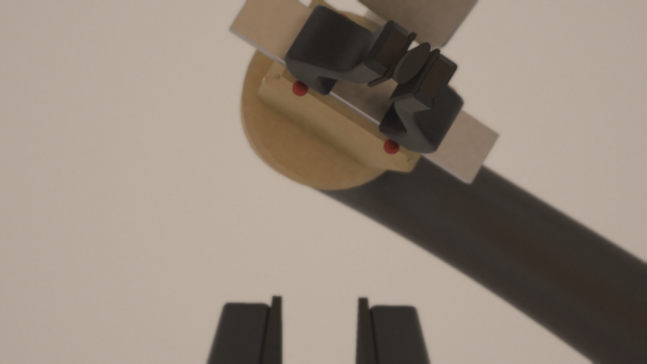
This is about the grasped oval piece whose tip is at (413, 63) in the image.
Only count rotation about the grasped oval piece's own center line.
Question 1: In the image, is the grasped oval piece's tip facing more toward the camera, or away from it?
toward
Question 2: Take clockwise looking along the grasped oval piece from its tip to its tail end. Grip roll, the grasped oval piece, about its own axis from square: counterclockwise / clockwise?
clockwise
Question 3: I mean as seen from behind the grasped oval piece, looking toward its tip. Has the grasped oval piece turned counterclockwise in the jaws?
yes
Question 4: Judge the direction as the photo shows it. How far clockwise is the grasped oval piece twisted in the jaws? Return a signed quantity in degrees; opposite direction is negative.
4.4
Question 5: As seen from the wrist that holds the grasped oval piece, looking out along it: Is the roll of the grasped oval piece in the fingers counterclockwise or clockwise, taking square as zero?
counterclockwise
